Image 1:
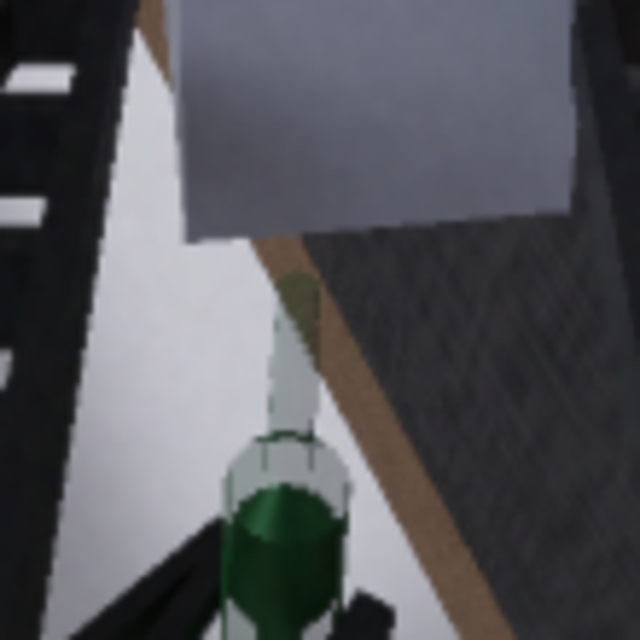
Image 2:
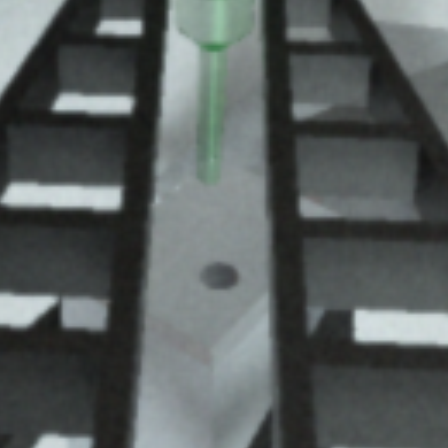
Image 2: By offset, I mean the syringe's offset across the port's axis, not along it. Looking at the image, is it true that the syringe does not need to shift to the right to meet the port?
No
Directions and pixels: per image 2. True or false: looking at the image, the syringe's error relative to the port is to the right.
False
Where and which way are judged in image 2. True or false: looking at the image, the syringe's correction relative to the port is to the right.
True
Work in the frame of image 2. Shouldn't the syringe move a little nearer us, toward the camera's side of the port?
No
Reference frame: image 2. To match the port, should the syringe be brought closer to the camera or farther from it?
Farther
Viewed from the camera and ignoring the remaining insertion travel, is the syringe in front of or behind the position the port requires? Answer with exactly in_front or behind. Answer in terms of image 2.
in_front
